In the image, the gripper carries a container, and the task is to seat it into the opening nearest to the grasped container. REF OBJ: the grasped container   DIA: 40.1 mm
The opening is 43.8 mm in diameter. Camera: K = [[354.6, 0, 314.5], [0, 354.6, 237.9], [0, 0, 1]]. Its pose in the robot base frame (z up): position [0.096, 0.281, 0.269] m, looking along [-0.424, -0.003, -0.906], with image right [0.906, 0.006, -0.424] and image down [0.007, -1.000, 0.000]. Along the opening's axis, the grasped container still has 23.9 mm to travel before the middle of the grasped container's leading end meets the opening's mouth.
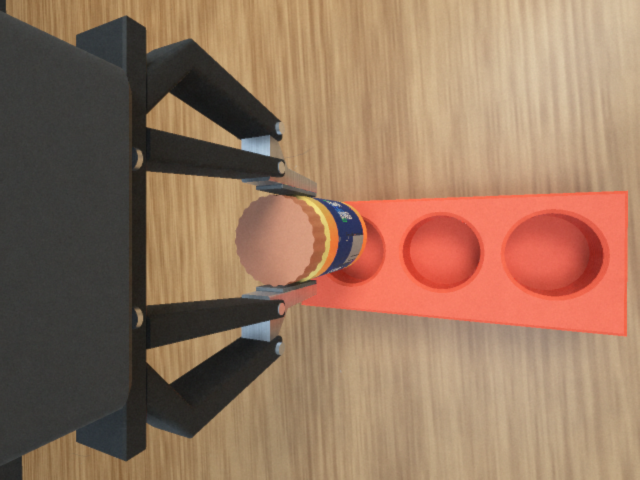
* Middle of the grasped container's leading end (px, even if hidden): (335, 235)
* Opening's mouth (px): (349, 250)
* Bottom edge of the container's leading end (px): (336, 265)
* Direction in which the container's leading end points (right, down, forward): [0.42, -0.04, 0.91]
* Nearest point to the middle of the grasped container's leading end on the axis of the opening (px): (336, 251)
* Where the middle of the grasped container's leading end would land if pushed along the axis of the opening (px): (348, 235)
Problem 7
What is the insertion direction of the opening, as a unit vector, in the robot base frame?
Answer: [0.00, 0.00, -1.00]
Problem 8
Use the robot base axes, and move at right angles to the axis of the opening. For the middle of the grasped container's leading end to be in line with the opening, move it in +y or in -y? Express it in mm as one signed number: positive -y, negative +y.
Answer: 9.7
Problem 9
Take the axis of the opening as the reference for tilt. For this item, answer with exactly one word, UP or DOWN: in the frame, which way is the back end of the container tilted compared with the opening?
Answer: DOWN
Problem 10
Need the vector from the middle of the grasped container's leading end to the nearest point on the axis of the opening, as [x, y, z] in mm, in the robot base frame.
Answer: [0.7, -9.7, 0.0]
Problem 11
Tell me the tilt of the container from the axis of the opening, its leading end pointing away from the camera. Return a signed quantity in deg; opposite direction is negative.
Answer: 0
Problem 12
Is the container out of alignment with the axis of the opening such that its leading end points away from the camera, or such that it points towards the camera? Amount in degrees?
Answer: 0°
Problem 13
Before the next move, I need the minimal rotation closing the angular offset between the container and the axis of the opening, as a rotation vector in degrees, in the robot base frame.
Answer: [-2, 0, 0]
